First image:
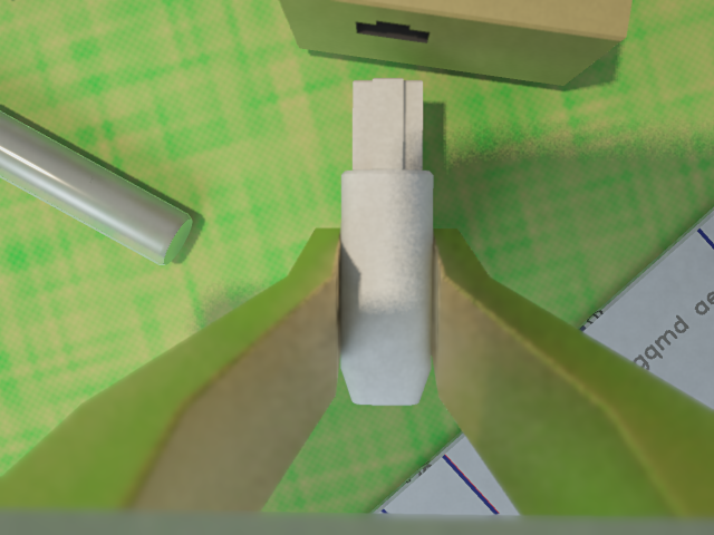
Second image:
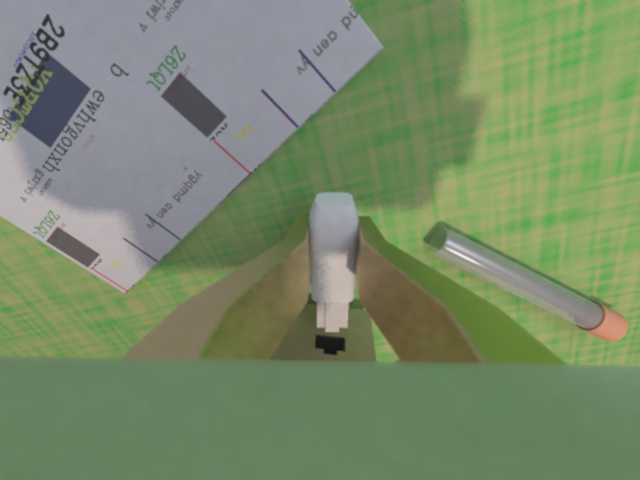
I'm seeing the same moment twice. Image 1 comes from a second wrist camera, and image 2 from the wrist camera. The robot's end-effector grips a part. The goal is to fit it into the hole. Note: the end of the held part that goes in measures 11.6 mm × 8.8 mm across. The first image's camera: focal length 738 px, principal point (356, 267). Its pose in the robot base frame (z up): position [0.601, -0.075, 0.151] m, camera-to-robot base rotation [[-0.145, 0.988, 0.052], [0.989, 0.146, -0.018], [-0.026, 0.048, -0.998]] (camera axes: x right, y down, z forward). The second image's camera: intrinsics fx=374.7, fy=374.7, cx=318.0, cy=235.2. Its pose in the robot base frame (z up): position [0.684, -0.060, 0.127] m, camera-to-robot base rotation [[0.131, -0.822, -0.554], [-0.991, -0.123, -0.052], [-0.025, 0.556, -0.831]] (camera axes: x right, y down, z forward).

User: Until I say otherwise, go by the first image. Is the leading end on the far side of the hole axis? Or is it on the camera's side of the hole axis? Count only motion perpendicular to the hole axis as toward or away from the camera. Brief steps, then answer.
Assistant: The first image: leading end at (387, 84), hole at (392, 32)
The second image: leading end at (332, 321), hole at (330, 342)
Let g be the gap along the axis, d the offset away from the first image's camera, and s the offset to the right in the first image
s ≈ 0.5 mm
In the first image it looks 8.3 mm out along the axis: 0.97 g + 0.26 d = 8.3
In the second image it looks 7.9 mm out along the axis: 0.66 g + 0.74 d - 0.12 s = 7.9
Solving: g = 7.5 mm, d = 4.1 mm
Answer: far side
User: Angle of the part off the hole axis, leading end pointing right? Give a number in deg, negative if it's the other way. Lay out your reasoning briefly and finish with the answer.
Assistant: Leading end at (387, 84)
50 mm back along its center line: (385, 375)
If it were straight, that would be at (345, 372)
The difference has a component of 40.4 px right
At about 5.76 px/mm, that's 40.4 / 5.76 = 7.0 mm
Its rear end leans asin(7.0 / 50) = 8° that way, so its leading end points left
Answer: -8
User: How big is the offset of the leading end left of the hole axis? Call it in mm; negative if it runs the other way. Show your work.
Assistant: Leading end at (387, 84), hole at (392, 32)
Gap along the axis ≈ 7.5 mm
Pushed straight in, it lands at (394, 39)
Its miss has a component of 2.8 px right
Scale that way ≈ 5.99 px/mm
Offset = 2.8 / 5.99 = 0.5 mm
Answer: -0.5
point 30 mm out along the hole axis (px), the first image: (365, 213)
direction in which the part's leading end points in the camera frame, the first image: [0.00, -1.00, -0.05]
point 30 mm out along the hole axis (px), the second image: (343, 285)
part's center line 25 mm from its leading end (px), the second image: (332, 271)
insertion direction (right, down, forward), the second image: [-0.13, 0.82, 0.55]
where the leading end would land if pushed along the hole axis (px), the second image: (329, 334)
